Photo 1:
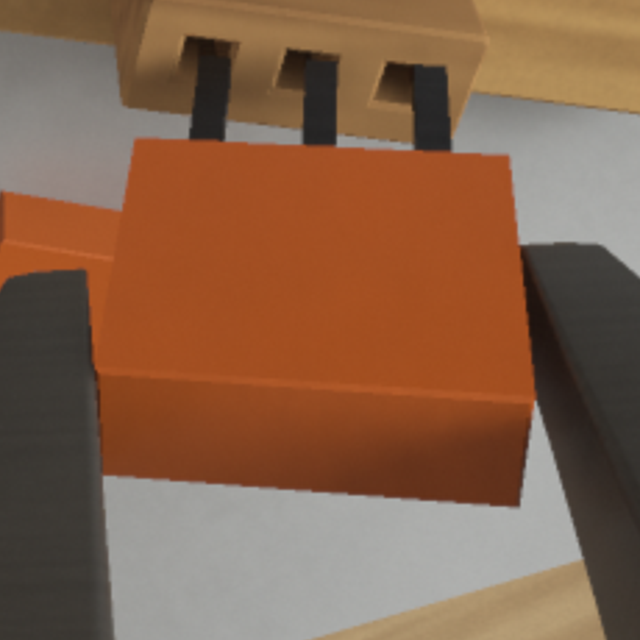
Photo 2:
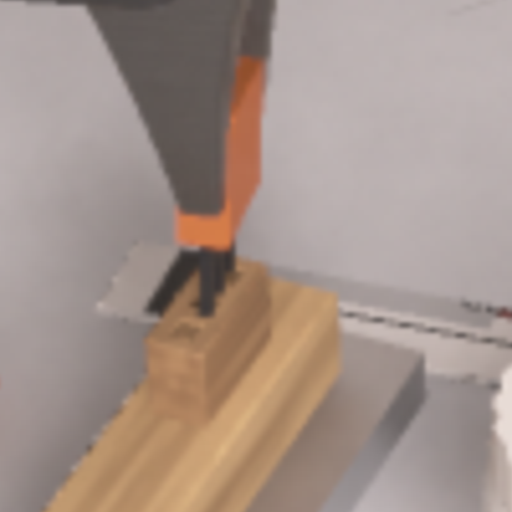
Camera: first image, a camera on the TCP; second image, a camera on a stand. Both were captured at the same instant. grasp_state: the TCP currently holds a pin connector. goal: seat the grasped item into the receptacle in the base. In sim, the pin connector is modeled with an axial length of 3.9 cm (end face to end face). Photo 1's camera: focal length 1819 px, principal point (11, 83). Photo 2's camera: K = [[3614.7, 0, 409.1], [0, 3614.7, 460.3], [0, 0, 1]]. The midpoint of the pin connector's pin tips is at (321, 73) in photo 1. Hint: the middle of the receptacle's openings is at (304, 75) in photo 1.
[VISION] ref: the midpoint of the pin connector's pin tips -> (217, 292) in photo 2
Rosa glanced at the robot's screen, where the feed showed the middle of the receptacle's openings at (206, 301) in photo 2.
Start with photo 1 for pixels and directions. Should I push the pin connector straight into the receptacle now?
Not yet. Tilt the pin connector's back end 9 degrees right and 4 degrees away from the camera, pivoting on its tip. Twist it 13 degrees clockwise, as seen from its back end. Shift the pin connector 1 mm left and 2 mm away from the camera. Then slide it straight in.
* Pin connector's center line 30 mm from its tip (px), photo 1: (311, 341)
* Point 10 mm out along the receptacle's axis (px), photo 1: (324, 155)
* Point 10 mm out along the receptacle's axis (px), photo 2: (203, 254)
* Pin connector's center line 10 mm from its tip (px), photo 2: (218, 240)
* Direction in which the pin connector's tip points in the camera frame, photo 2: [-0.05, 0.85, 0.52]
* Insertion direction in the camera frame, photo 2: [0.02, 0.76, 0.65]
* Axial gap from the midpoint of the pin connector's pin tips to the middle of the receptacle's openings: 3 mm
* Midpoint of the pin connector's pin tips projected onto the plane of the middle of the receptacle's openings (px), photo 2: (218, 305)
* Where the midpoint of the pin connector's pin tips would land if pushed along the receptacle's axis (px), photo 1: (315, 52)
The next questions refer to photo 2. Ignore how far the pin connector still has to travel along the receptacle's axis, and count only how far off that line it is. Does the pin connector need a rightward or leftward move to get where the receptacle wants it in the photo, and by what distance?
Leftward, 2 mm
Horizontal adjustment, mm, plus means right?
-2 mm
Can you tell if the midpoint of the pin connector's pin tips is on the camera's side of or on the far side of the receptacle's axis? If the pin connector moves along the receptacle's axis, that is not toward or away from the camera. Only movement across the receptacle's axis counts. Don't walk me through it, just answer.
Camera's side
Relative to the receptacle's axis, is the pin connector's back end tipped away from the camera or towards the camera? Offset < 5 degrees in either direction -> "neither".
Away
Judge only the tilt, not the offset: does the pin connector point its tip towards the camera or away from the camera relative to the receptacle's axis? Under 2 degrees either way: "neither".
Towards
